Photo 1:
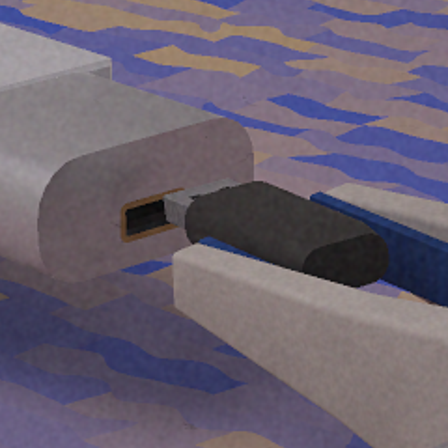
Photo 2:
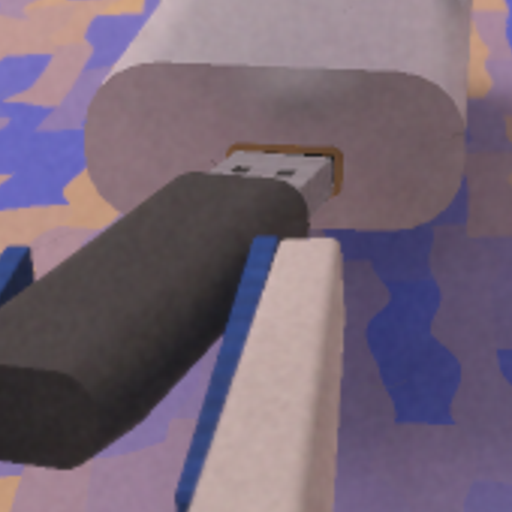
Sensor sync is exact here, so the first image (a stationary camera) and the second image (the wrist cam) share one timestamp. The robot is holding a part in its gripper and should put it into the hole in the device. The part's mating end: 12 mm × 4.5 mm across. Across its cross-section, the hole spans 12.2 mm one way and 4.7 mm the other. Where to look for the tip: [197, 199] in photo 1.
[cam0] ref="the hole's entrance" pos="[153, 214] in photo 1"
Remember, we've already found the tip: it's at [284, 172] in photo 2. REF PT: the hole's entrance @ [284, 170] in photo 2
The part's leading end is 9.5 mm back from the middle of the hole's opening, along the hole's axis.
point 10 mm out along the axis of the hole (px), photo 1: [193, 229]
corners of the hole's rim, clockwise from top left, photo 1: [125, 209], [181, 193], [181, 219], [125, 236]
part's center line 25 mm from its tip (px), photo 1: [267, 230]
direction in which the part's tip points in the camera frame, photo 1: [-0.37, -0.25, 0.90]
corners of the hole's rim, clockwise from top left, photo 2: [235, 151], [334, 154], [333, 189], [234, 186]
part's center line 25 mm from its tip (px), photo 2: [177, 267]
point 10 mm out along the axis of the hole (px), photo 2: [271, 211]
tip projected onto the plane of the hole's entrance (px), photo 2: [296, 135]
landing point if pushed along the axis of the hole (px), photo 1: [159, 185]

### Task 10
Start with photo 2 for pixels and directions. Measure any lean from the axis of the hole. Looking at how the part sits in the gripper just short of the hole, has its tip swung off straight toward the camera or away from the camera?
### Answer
Its tip has swung 2° away from the camera.

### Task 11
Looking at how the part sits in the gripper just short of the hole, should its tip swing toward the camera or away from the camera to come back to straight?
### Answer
Its tip should swing 2° toward the camera.

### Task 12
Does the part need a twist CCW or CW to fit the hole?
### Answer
It needs a 4° twist CW.

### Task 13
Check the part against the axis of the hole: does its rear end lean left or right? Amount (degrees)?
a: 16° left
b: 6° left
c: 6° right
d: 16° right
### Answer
a

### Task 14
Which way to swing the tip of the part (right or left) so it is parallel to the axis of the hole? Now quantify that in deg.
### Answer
16° left

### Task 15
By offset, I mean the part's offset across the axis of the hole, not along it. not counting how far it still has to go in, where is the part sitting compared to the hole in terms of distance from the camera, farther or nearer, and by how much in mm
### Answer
nearer, 4.9 mm

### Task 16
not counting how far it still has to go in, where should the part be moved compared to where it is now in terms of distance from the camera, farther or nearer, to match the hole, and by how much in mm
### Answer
farther, 4.9 mm

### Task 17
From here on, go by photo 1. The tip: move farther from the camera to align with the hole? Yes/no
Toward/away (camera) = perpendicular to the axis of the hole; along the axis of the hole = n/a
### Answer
yes

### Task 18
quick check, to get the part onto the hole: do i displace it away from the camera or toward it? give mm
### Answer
away from the camera, 1.1 mm
